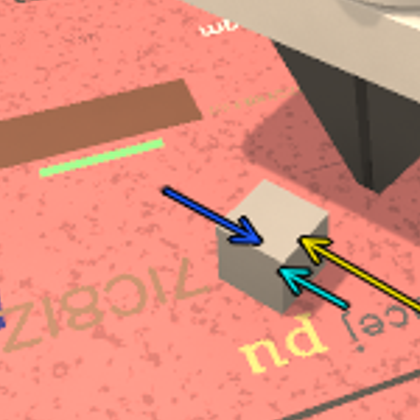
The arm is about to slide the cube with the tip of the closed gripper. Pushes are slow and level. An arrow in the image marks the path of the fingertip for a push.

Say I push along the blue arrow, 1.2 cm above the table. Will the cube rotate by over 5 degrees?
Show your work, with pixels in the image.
The push goes from [166, 190] to [257, 240].
In the image, it goes mostly right.
The center of mass is at [273, 246].
The push's line passes through the center of mass.
Pushing right, through the center of mass, slides it with almost no turn.
Answer: No
